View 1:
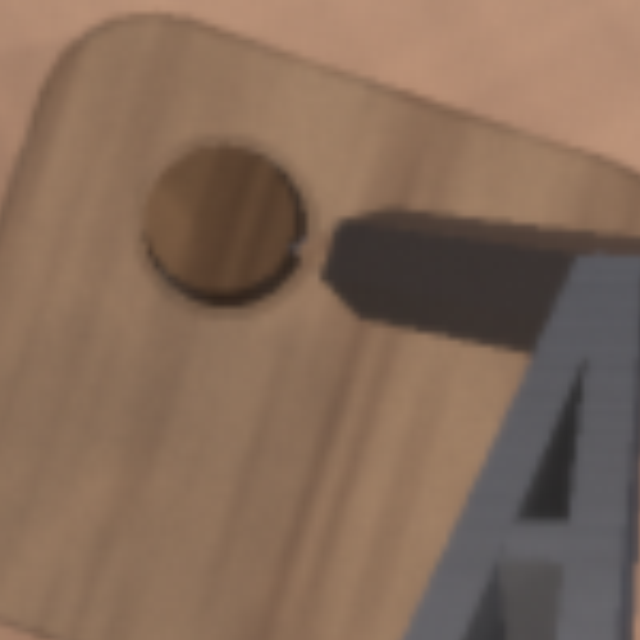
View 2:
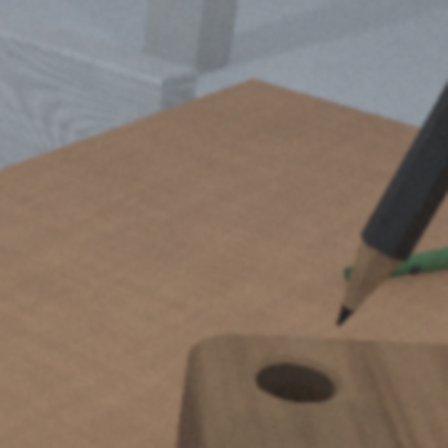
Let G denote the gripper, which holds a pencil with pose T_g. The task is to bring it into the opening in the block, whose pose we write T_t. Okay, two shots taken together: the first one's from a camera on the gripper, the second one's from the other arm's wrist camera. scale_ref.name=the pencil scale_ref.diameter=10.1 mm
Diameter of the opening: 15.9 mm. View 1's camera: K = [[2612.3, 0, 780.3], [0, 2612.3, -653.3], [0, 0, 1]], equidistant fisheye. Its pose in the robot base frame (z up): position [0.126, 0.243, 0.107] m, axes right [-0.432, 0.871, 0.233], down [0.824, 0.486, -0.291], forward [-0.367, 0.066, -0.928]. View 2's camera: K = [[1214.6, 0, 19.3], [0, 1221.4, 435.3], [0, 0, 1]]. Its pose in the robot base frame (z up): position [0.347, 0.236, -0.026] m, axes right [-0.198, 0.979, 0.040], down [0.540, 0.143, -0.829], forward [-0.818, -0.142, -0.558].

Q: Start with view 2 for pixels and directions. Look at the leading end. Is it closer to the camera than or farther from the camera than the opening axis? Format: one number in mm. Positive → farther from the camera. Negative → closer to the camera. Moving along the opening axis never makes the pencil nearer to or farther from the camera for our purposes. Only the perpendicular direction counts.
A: +2.1

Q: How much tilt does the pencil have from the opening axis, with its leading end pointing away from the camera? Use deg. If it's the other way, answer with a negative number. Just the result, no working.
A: -10.2

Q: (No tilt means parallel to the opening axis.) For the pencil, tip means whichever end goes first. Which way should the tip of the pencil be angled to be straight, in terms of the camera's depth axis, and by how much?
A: Away from the camera, 10.2°

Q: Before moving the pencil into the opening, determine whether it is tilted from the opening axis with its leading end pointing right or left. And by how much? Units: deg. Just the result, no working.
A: Left, 17.8°

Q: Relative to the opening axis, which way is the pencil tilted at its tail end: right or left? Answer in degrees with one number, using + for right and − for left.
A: +17.8
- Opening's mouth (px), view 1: (225, 227)
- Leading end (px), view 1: (295, 249)
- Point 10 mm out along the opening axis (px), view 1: (228, 231)
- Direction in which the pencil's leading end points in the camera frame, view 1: [-0.56, 0.23, 0.80]
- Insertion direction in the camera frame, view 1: [-0.23, 0.29, 0.93]
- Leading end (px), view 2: (338, 325)
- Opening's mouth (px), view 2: (296, 378)
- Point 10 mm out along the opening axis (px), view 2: (304, 334)
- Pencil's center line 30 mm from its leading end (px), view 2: (419, 185)
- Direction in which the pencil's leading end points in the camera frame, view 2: [-0.38, 0.81, 0.45]
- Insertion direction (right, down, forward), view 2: [-0.04, 0.83, 0.56]
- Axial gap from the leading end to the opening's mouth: 12.1 mm
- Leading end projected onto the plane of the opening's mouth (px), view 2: (326, 379)
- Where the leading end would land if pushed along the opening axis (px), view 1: (288, 243)

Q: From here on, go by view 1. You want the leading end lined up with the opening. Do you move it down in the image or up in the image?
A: Up

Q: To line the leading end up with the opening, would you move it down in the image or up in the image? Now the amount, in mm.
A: Up, 1.4 mm
